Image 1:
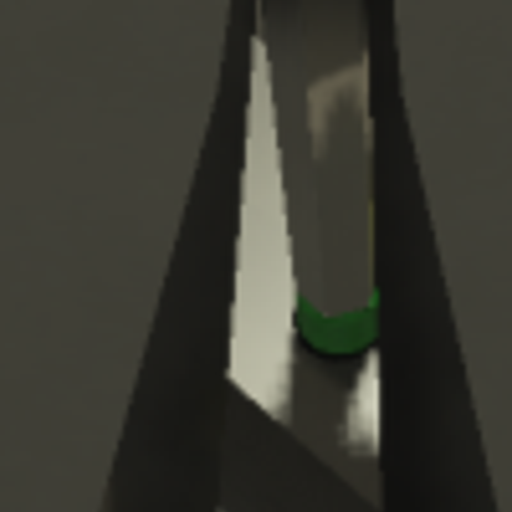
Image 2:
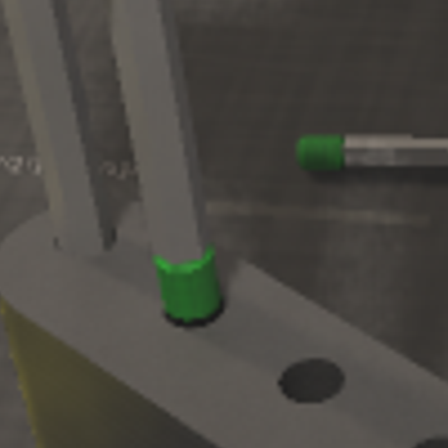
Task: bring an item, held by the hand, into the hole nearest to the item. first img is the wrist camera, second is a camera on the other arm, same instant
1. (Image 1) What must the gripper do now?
It's lined up and straight, so guide it straight in.
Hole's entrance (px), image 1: (338, 318)
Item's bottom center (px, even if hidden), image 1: (340, 318)
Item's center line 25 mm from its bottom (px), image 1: (332, 203)
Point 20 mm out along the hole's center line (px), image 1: (332, 228)
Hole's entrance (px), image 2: (194, 307)
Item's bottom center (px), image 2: (193, 306)
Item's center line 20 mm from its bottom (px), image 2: (170, 176)
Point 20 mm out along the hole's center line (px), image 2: (171, 177)
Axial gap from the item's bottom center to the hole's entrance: 0.2 mm
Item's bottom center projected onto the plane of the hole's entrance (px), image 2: (193, 307)
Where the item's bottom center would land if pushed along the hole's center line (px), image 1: (340, 318)
